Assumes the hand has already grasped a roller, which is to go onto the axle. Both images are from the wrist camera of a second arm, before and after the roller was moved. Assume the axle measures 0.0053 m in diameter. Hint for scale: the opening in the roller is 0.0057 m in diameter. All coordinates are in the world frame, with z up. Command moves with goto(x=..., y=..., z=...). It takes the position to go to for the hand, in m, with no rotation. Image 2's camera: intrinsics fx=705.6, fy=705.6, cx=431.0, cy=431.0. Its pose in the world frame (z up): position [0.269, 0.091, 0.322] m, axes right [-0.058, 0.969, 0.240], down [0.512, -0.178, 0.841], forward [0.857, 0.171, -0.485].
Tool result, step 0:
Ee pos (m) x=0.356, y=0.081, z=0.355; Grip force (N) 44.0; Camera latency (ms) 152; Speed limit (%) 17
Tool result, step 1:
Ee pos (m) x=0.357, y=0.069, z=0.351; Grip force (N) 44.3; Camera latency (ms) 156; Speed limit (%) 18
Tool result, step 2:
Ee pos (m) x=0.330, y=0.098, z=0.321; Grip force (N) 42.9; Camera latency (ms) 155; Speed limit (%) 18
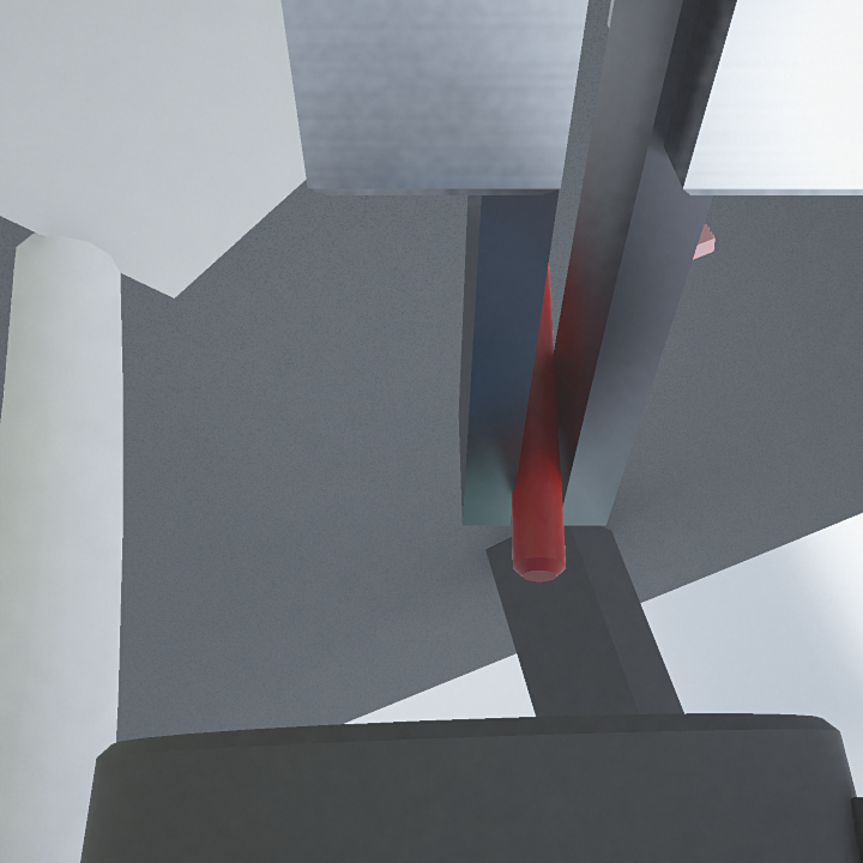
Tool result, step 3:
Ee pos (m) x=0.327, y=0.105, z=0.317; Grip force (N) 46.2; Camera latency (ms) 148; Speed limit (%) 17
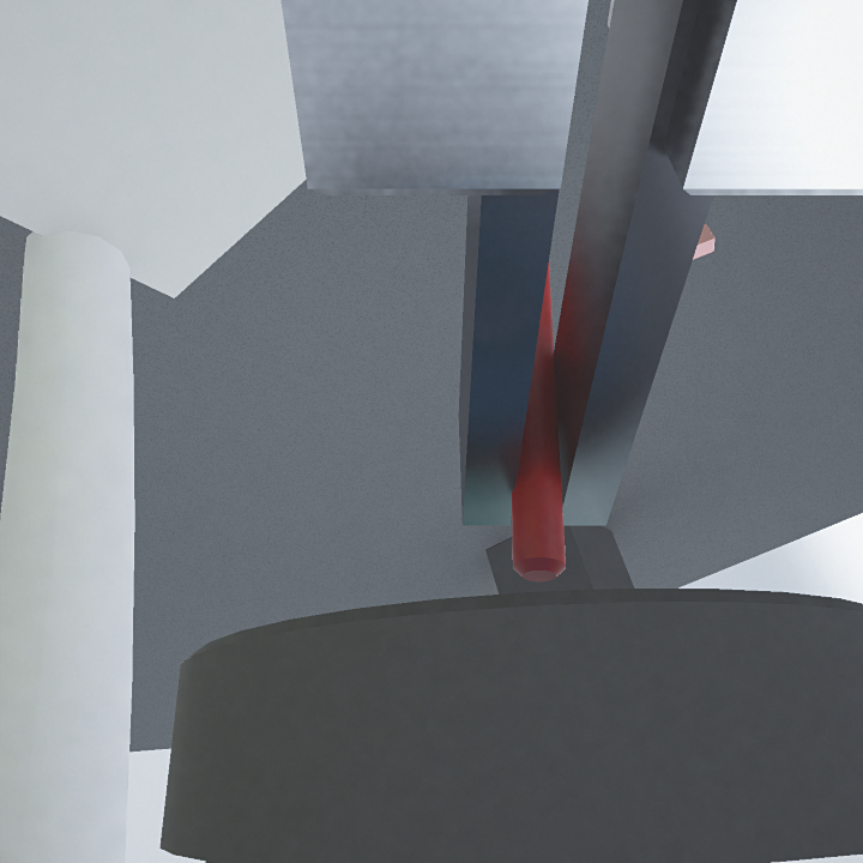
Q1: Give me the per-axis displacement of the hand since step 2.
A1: x=-0.003, y=0.007, z=-0.004
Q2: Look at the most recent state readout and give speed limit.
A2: 17%
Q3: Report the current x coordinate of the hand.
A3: 0.327 m
